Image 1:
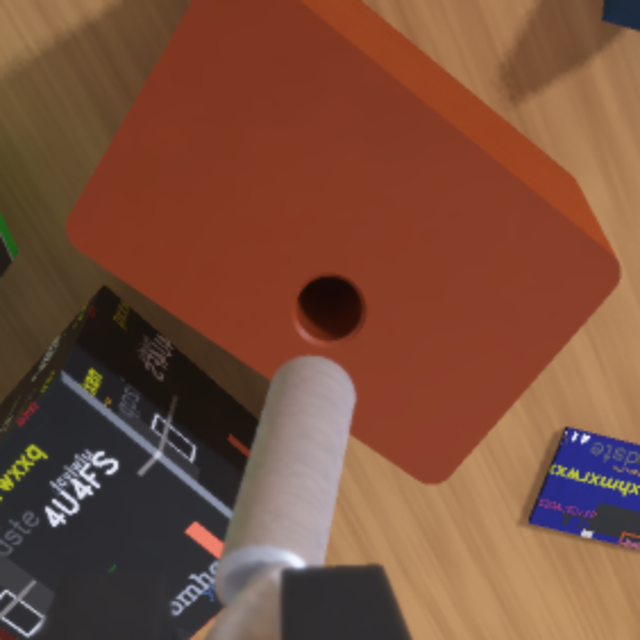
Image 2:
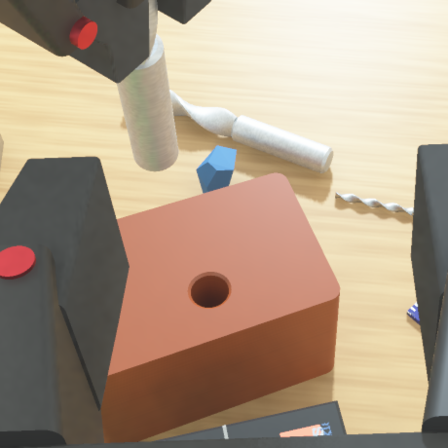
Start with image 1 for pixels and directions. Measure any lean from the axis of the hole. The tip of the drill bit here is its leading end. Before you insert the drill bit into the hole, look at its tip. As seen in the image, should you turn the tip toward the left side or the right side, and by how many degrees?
The left side, 5 degrees

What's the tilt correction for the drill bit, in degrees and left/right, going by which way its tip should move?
5° left

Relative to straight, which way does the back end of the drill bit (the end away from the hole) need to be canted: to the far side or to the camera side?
Camera side

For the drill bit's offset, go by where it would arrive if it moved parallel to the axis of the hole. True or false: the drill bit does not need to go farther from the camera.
False

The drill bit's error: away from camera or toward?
Toward the camera.

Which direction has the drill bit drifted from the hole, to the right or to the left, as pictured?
It has drifted to the left.

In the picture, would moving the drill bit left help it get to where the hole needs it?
No
